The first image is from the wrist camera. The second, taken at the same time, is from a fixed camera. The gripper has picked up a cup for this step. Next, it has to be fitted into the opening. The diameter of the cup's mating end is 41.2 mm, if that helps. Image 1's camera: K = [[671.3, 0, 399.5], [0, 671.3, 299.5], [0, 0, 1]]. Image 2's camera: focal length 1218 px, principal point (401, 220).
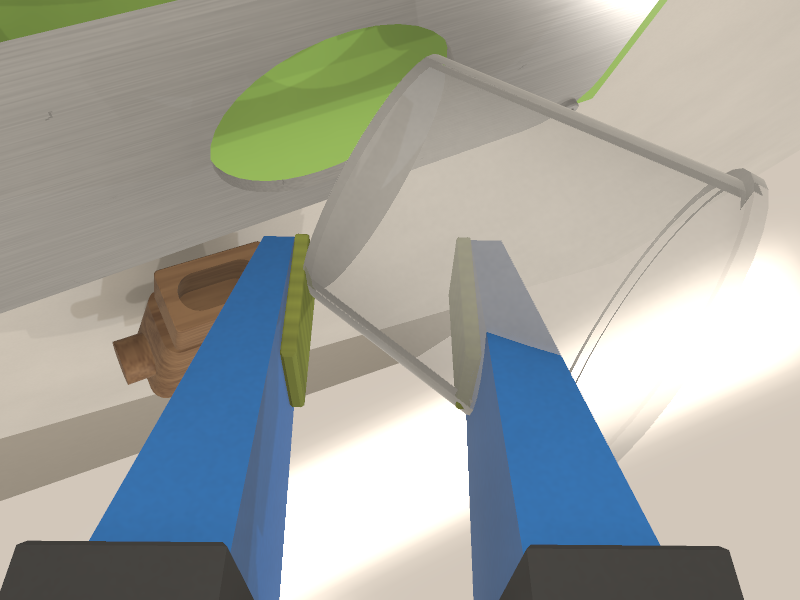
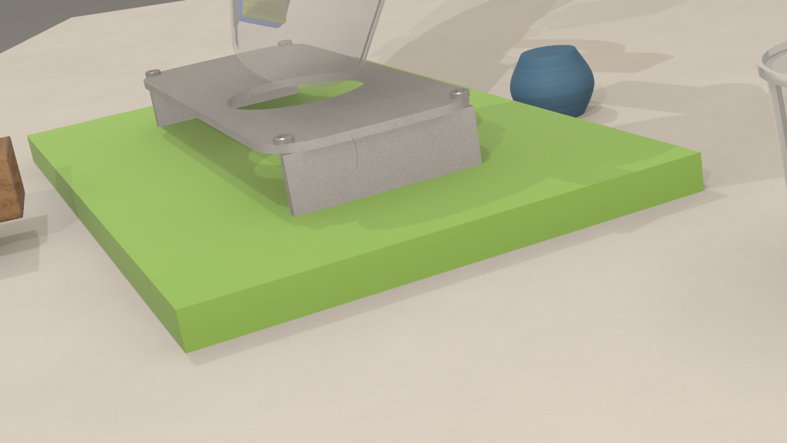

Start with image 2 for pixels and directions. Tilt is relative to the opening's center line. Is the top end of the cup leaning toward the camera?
Yes

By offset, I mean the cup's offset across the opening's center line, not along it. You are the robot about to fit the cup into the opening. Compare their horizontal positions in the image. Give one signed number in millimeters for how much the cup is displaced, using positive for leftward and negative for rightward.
-3.6 mm

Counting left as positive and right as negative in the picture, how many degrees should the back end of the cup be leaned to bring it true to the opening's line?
13.9°

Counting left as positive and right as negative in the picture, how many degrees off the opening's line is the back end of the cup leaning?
-13.9°

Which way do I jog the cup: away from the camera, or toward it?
toward

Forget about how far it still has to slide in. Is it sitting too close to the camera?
No

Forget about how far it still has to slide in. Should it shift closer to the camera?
Yes
